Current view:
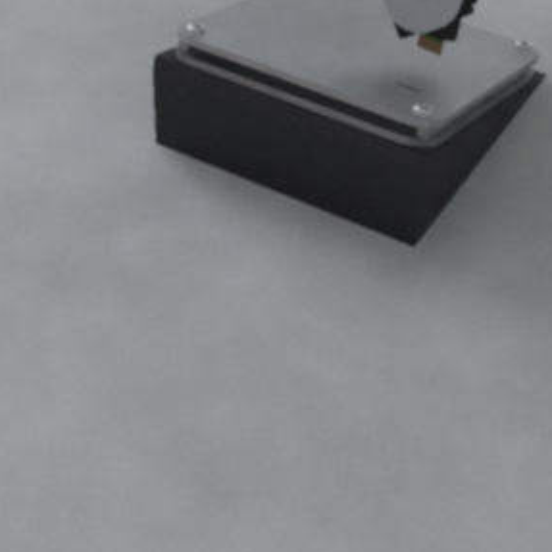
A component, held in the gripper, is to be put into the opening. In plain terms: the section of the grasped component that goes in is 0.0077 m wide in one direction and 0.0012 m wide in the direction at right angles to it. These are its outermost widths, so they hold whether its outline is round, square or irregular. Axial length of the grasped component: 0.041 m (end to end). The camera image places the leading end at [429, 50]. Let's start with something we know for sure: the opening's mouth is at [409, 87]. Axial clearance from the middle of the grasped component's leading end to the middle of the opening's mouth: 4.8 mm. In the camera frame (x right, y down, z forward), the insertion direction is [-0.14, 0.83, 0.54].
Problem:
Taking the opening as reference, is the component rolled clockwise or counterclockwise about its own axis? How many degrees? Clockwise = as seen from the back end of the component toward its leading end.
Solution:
Can't tell exactly from this view: somewhere between 29 degrees clockwise and 2 degrees counterclockwise. I'd look again from closer, or from another side.
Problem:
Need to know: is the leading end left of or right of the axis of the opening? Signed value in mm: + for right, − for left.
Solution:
2.5
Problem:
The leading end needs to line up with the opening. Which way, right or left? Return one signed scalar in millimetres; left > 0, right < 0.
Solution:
2.5
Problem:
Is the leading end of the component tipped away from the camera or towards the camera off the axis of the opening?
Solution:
Away
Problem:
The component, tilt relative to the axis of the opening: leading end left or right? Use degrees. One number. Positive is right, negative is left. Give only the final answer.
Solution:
3
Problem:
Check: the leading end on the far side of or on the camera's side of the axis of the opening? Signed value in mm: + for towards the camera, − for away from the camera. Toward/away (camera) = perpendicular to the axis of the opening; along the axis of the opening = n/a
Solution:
-18.6
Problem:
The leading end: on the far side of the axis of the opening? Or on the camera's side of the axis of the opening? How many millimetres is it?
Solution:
Far side, 18.6 mm
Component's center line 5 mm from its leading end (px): [433, 32]
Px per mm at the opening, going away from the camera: 1.3
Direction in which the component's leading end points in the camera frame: [-0.07, 0.78, 0.62]
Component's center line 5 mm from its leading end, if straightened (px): [434, 32]
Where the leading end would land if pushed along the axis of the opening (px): [425, 67]
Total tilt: 7 degrees
